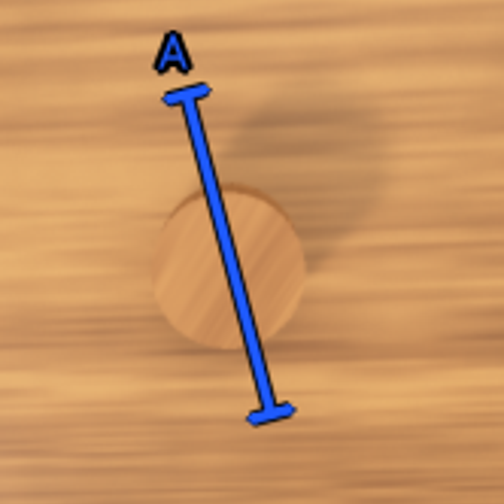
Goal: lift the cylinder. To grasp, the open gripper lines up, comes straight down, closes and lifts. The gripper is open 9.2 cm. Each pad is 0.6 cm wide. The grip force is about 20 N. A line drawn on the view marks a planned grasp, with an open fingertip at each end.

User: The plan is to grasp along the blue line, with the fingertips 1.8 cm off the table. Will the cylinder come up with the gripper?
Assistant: Yes
